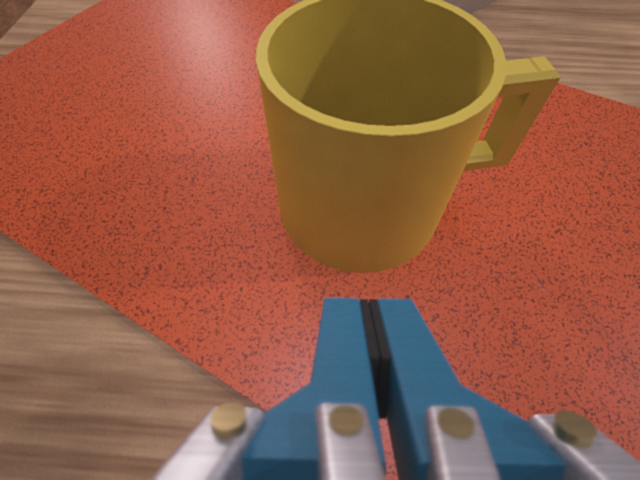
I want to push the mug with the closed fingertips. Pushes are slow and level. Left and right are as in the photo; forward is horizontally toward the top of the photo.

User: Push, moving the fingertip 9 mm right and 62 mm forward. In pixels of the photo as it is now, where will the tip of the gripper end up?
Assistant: (382, 137)

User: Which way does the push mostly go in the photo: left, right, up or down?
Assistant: up

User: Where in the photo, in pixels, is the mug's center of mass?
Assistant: (379, 151)

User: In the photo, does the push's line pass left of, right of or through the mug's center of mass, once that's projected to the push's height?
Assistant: Through it

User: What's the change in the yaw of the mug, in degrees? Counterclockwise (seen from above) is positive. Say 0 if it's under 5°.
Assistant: 0
